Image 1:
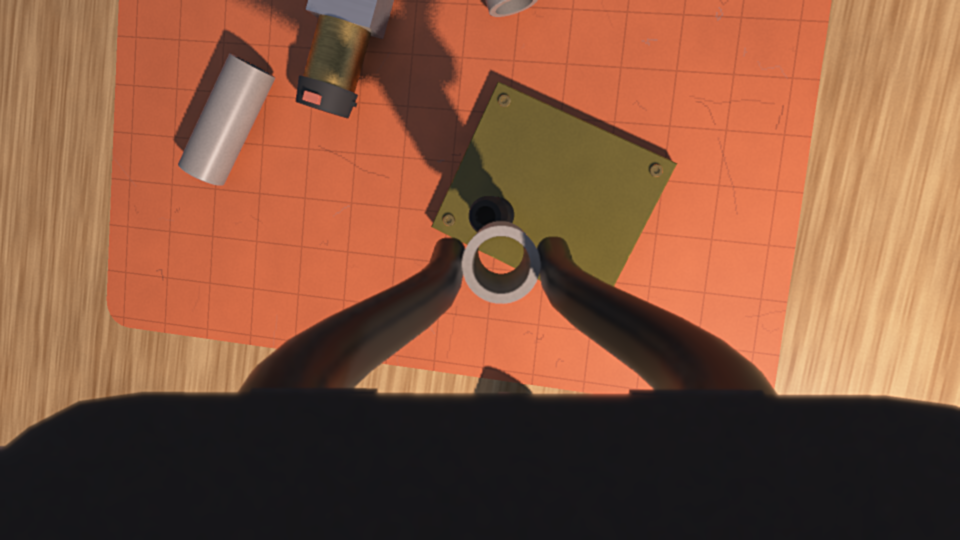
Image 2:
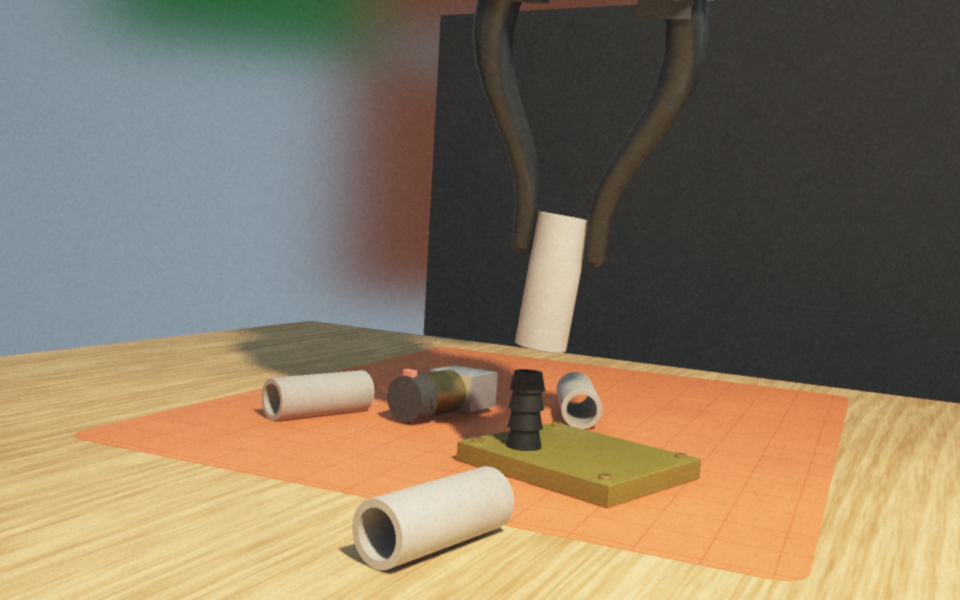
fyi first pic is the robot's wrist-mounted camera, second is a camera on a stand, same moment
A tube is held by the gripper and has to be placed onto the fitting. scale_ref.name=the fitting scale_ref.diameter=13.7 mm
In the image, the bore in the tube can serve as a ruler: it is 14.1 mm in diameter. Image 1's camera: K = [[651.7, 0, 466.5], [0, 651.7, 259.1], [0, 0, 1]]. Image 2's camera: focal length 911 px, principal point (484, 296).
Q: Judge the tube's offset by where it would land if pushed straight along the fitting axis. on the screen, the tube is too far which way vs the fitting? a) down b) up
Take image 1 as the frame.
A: a

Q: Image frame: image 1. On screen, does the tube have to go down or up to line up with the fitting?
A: Up

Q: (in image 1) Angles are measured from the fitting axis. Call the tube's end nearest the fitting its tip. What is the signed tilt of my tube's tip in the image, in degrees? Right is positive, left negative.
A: -7°

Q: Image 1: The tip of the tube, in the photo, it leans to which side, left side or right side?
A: left
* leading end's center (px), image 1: (501, 251)
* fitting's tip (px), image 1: (485, 216)
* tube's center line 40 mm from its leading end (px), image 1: (501, 262)
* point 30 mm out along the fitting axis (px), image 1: (470, 218)
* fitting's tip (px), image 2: (528, 371)
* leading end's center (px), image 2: (540, 346)
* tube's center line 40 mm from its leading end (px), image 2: (560, 238)
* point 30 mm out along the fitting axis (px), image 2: (533, 292)
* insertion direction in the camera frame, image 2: [-0.06, 0.99, 0.08]
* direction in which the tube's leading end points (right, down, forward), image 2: [-0.17, 0.98, 0.12]
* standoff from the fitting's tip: 11.3 mm
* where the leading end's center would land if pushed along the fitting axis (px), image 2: (538, 377)
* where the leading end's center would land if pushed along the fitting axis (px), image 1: (505, 248)
